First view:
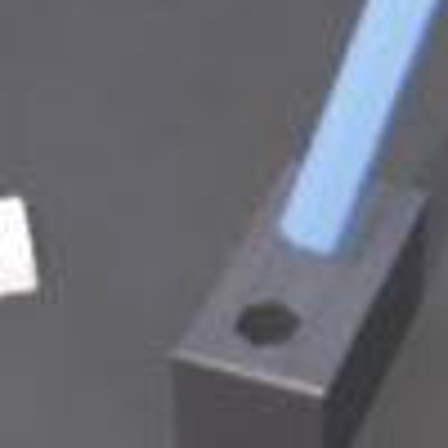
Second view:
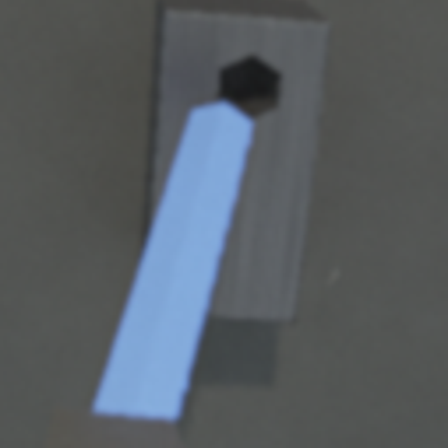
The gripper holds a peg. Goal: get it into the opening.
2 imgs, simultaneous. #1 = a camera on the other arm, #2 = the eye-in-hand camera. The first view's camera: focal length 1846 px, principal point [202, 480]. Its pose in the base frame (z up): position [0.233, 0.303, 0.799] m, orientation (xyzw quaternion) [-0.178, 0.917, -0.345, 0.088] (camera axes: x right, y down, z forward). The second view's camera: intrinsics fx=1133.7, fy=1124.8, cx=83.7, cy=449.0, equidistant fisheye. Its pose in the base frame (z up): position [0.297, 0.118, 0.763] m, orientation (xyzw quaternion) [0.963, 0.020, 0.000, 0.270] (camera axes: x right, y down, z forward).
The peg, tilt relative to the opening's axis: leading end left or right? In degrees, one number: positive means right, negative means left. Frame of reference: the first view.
-20

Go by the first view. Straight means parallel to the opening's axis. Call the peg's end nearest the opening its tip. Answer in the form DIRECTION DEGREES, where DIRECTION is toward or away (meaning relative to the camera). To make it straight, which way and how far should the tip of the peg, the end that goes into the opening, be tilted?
away 16

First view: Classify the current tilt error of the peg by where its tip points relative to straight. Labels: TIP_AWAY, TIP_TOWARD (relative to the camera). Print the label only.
TIP_TOWARD

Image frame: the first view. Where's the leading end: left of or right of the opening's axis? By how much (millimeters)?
7.6 mm right

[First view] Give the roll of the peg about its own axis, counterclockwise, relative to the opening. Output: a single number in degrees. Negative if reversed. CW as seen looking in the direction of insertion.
-3
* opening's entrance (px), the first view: [267, 323]
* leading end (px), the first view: [309, 238]
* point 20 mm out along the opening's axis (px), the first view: [266, 241]
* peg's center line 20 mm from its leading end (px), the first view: [350, 136]
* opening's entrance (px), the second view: [249, 88]
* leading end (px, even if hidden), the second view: [220, 128]
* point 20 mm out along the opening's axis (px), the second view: [264, 115]
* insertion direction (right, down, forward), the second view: [0.01, -0.52, 0.85]
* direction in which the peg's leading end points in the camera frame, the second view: [0.25, -0.77, 0.58]
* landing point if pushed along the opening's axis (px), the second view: [208, 99]
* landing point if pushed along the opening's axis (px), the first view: [308, 323]

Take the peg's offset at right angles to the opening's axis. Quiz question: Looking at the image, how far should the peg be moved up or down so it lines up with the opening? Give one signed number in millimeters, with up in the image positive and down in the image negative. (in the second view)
+2.3 mm
